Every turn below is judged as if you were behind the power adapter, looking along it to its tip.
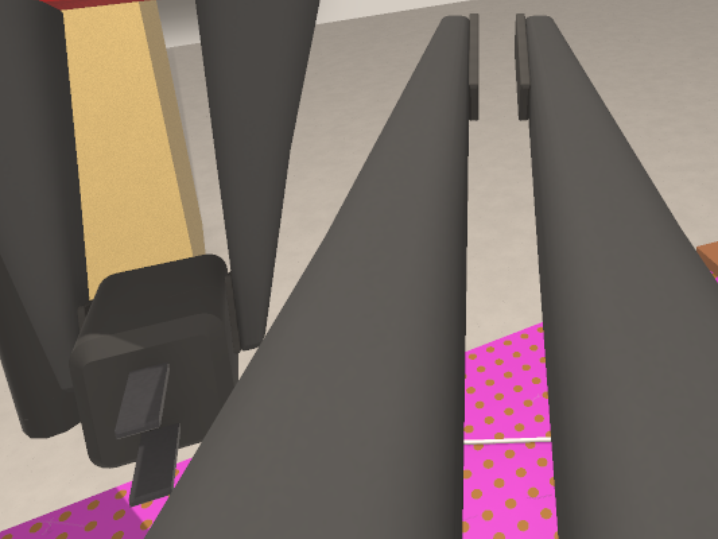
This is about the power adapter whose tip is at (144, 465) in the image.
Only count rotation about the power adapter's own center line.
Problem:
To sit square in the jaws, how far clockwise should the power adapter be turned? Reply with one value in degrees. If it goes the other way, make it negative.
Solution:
2
